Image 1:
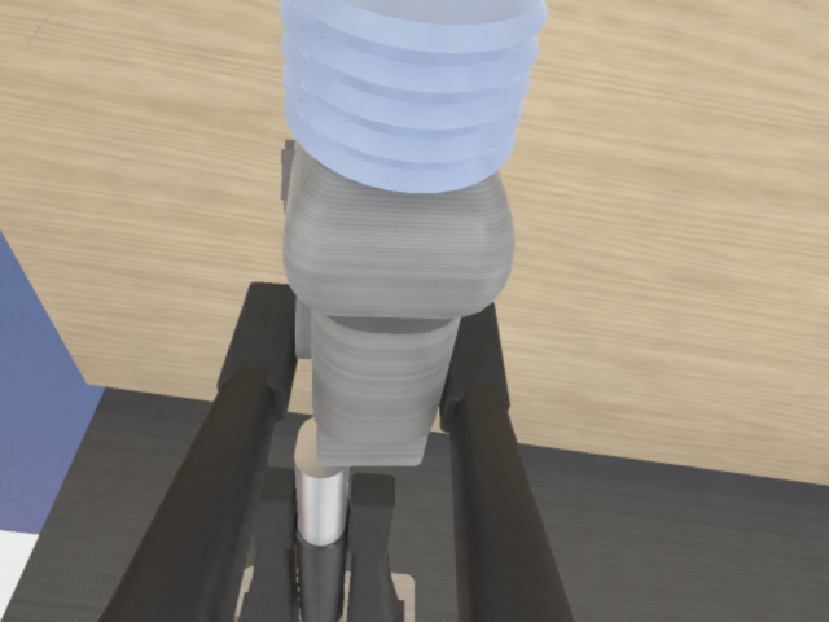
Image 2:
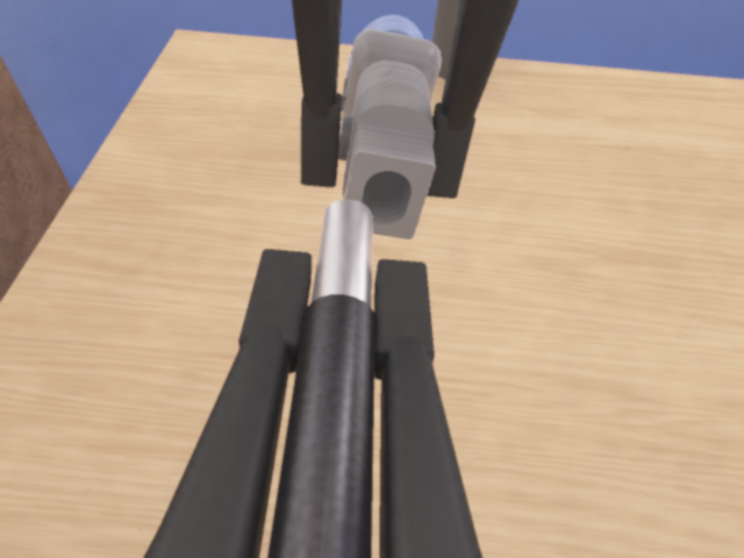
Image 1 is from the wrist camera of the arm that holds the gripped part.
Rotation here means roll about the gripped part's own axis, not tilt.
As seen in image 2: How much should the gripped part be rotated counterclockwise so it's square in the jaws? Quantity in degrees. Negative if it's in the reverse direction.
5
